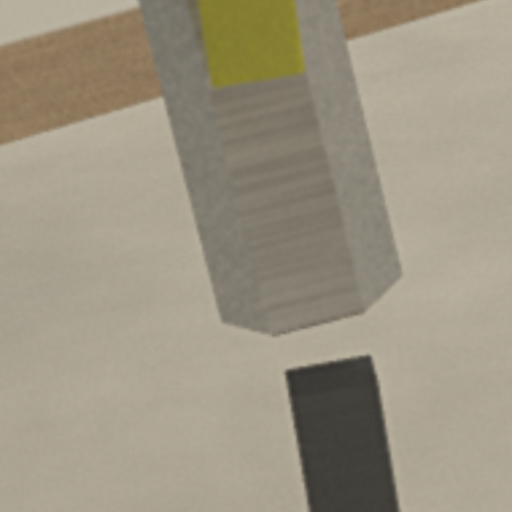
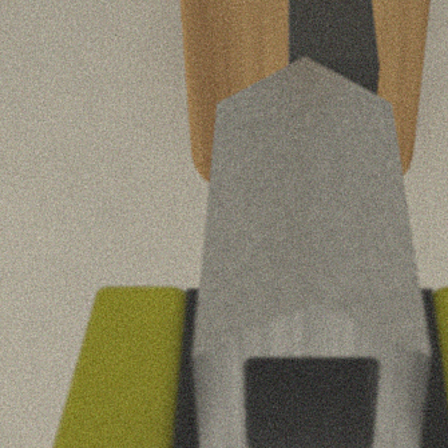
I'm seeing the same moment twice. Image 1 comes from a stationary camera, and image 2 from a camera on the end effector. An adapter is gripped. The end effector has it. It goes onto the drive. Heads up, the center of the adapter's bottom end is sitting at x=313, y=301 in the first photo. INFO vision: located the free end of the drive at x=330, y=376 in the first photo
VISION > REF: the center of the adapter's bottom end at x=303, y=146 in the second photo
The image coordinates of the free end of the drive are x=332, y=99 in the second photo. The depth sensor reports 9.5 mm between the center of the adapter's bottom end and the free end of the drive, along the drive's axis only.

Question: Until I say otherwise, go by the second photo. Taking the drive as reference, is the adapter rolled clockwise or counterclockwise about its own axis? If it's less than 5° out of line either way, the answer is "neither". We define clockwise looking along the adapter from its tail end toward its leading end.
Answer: neither
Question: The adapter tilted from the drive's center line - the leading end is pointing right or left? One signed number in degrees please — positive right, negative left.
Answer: 0
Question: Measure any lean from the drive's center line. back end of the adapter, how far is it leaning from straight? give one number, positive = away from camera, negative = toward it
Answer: -4°
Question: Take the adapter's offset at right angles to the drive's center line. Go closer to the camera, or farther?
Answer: Farther.
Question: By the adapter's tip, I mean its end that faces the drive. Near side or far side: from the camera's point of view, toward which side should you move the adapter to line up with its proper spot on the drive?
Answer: Far side
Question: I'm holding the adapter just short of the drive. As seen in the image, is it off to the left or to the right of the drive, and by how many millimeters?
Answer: To the left, 3.2 mm
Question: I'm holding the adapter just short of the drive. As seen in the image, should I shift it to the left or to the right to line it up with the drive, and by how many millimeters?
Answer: To the right, 3.2 mm
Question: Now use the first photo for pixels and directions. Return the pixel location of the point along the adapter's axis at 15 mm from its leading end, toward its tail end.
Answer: x=279, y=166
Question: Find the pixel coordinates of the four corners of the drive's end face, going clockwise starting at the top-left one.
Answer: x=284, y=370, x=370, y=354, x=378, y=382, x=289, y=398
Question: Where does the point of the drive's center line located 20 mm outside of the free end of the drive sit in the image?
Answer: x=300, y=197
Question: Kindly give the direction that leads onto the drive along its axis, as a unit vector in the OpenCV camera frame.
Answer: [0.15, 0.97, 0.20]
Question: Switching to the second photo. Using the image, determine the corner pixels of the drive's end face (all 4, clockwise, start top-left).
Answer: x=288, y=59, x=380, y=59, x=374, y=136, x=288, y=136
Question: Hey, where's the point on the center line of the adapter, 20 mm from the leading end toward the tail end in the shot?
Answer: x=307, y=265
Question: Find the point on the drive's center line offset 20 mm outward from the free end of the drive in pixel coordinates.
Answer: x=339, y=215
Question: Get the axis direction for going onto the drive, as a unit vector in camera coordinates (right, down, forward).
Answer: [0.00, -0.72, 0.69]
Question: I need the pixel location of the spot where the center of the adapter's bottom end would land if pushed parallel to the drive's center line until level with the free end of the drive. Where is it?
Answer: x=302, y=94
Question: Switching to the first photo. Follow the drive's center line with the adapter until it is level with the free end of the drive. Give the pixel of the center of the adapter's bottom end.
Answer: x=327, y=386
